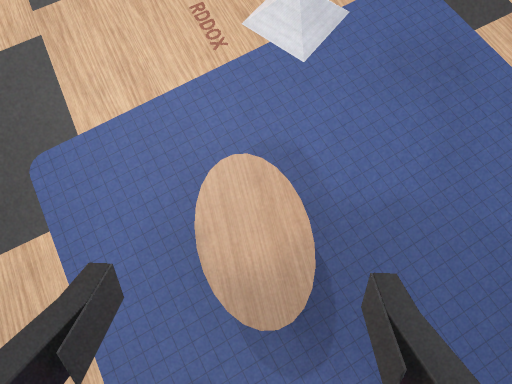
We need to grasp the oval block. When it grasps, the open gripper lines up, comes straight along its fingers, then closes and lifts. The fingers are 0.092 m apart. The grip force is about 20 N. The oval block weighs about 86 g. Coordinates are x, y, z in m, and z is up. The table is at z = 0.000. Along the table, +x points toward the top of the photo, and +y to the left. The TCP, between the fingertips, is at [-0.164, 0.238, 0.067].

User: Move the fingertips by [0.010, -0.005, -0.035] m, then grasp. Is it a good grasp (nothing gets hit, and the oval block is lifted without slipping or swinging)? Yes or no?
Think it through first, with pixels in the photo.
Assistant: Open fingertips: [164, 263] and [352, 269]
Their height above the table: 0.032 m
Way in: clear.
The fingers overlap it by 0.019 m from their tips.
Width at the pads: 0.055 m
Once gripped, the pads press on it about 15° from head-on.
Weight: about 86 g
Center of mass: [254, 240]
The pads can hold that.
Answer: Yes

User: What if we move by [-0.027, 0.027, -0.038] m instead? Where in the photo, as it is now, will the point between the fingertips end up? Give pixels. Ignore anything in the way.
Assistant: [187, 348]

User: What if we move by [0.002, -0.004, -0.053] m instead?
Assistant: [256, 284]

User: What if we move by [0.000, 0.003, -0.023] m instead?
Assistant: [236, 286]
